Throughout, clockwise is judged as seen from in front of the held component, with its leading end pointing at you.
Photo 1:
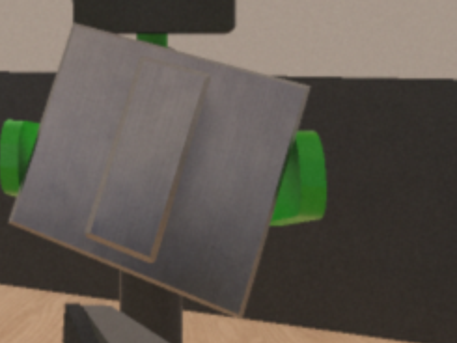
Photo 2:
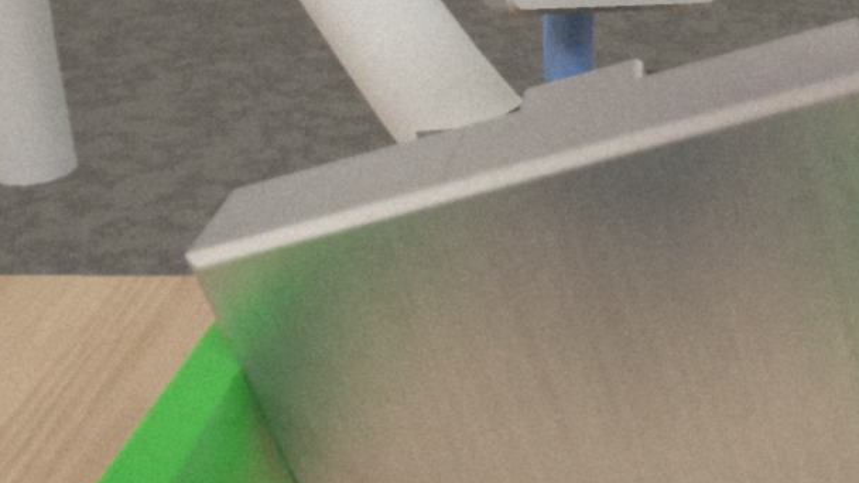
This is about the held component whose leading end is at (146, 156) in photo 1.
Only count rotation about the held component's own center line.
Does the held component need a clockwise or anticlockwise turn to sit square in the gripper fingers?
anticlockwise
